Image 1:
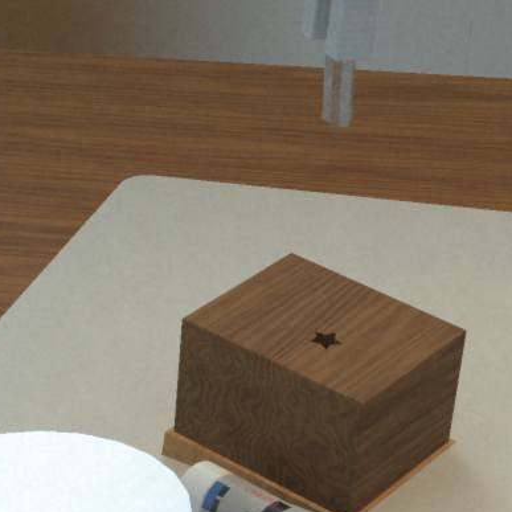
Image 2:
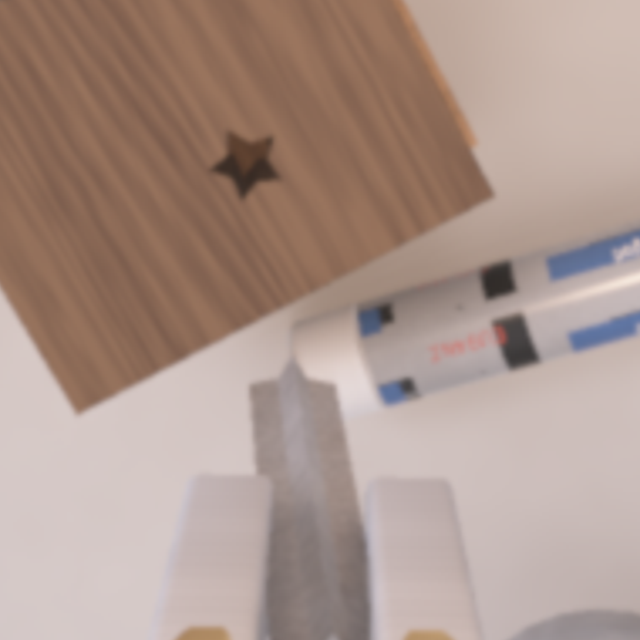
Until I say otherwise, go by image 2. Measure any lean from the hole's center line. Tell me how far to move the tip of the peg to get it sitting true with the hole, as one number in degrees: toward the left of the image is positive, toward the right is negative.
-2°
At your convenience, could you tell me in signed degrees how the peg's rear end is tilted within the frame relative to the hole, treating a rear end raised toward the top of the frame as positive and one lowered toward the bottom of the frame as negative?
-5°
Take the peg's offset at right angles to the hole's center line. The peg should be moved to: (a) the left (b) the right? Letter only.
a
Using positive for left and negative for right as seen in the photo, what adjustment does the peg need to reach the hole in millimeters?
+5 mm
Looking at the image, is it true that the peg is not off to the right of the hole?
No
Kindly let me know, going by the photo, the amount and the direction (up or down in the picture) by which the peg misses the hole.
Down, 8 mm
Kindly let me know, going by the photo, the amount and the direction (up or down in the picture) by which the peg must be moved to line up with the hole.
Up, 8 mm
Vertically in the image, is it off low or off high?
Low
